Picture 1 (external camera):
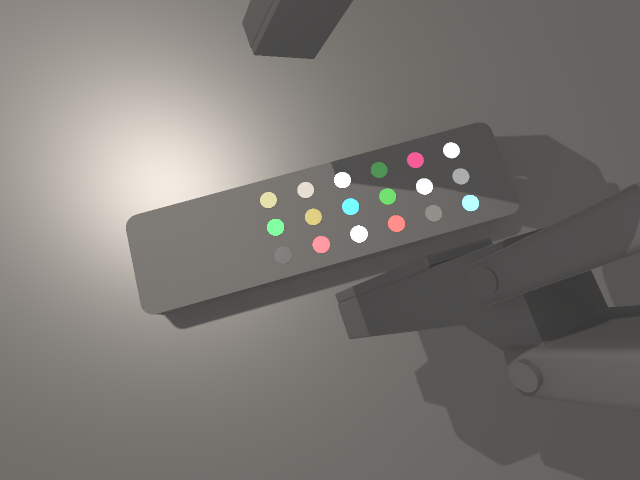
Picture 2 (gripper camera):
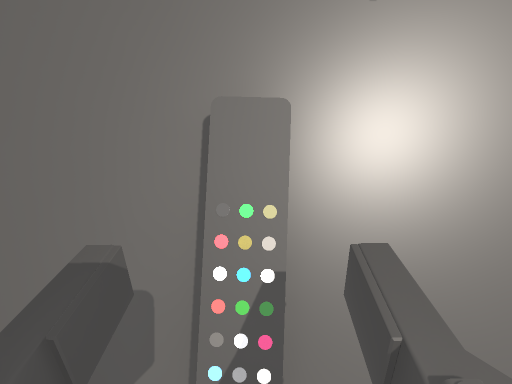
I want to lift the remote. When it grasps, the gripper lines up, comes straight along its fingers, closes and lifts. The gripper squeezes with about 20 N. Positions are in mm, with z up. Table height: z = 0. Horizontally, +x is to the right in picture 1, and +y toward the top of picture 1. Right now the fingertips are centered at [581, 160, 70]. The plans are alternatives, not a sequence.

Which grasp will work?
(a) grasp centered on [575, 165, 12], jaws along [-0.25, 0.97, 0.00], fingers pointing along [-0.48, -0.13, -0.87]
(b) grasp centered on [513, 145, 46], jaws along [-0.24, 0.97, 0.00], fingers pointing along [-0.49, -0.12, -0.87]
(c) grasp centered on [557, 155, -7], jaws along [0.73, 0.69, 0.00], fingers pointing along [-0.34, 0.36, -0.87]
(a)
